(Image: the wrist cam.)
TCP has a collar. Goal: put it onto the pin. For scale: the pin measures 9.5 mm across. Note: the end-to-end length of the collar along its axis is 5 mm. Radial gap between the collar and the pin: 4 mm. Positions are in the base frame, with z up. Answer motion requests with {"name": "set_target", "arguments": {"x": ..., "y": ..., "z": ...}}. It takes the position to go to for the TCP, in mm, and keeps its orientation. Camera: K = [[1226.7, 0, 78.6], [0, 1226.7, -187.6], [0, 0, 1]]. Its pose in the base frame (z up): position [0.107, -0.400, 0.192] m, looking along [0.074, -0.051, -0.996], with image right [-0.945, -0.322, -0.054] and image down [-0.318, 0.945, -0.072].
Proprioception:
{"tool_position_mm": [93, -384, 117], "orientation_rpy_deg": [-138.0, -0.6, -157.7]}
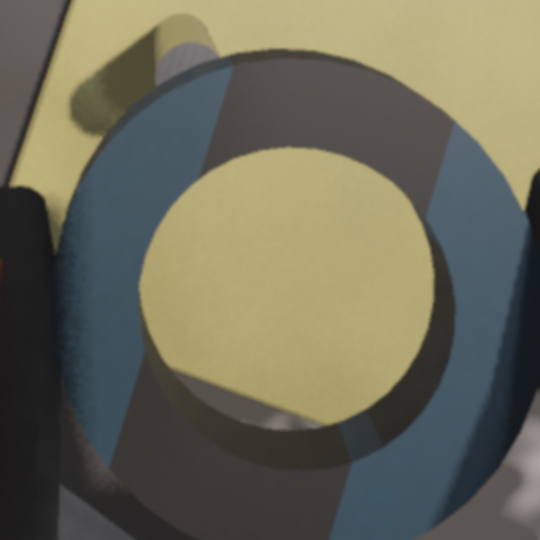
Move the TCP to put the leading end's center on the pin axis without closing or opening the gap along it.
{"name": "set_target", "arguments": {"x": 95, "y": -383, "z": 117}}
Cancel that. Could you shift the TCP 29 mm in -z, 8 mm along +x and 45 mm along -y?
{"name": "set_target", "arguments": {"x": 101, "y": -429, "z": 88}}
